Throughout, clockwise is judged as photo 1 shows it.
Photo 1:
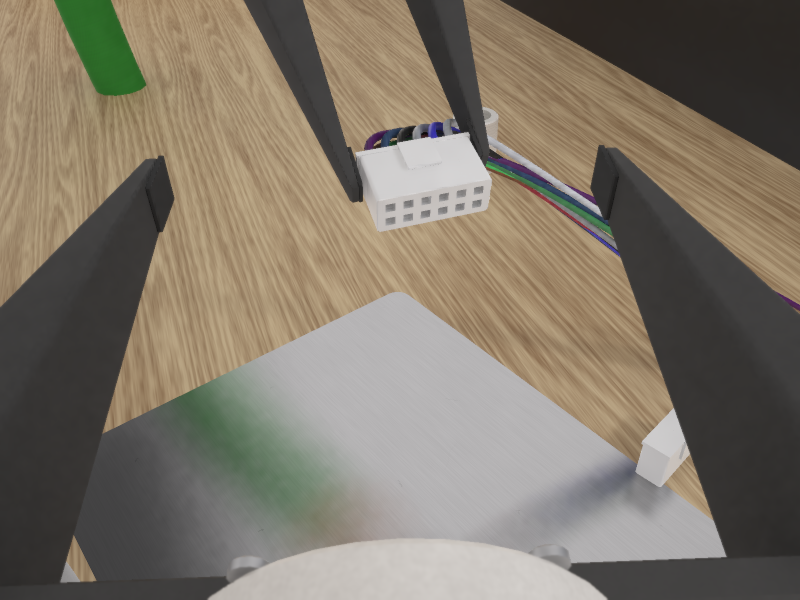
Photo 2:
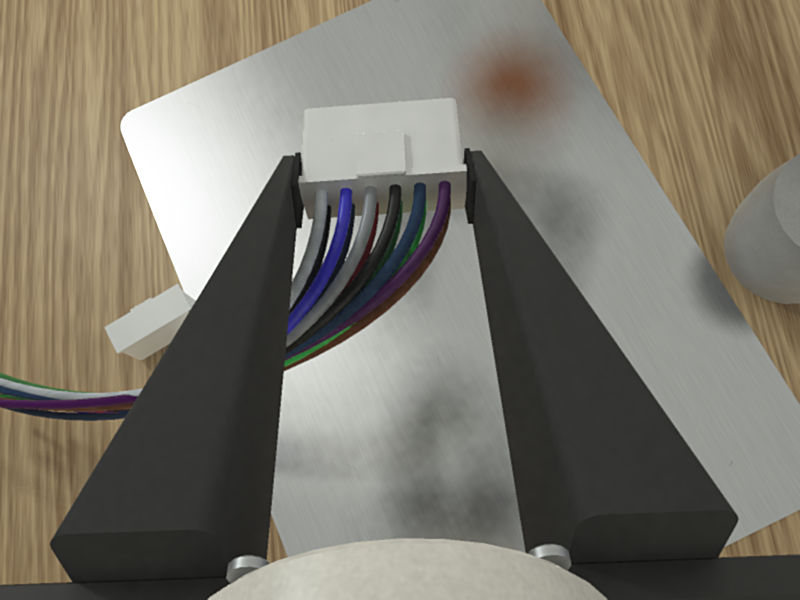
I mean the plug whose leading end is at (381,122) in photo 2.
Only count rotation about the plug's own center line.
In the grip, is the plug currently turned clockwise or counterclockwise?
clockwise
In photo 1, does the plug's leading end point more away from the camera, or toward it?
toward
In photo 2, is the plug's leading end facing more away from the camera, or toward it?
away
